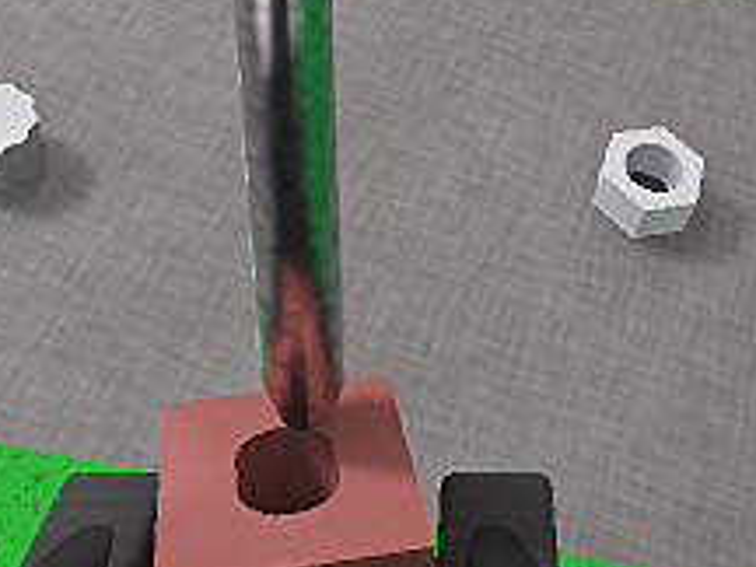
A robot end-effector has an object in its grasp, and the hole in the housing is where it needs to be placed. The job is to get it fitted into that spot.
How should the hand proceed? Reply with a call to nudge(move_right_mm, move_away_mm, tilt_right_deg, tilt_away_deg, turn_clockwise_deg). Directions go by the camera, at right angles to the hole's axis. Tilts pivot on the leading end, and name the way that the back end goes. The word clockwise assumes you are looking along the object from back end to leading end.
nudge(-1.6, -5.3, 0, 4, 1)
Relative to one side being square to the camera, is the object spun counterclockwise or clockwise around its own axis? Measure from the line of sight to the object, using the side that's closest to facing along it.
Counterclockwise
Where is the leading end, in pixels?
(304, 406)
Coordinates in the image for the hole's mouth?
(286, 468)
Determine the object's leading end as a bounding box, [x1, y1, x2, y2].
[278, 384, 330, 430]
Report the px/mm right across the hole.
13.5
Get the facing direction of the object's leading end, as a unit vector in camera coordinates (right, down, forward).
[-0.01, 0.92, 0.39]
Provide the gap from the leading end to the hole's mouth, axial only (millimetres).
1.8 mm
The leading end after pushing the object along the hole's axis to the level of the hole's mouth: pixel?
(305, 425)
